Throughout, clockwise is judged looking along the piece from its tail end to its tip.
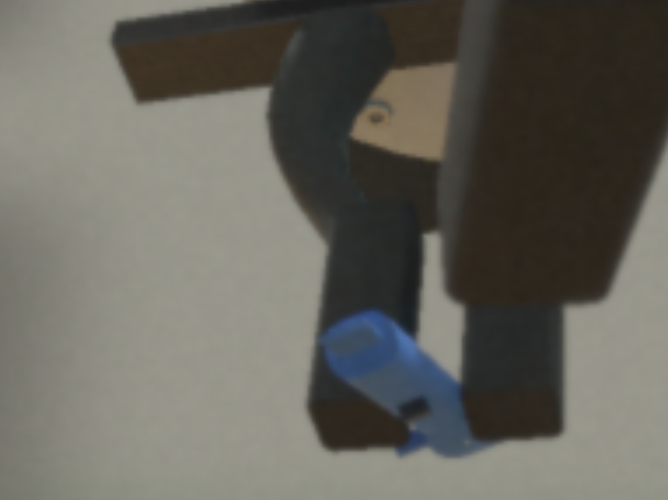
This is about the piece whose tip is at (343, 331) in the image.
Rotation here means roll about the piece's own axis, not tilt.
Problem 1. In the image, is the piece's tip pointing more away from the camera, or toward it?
toward
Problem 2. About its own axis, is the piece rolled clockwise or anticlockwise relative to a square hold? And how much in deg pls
clockwise, 18°
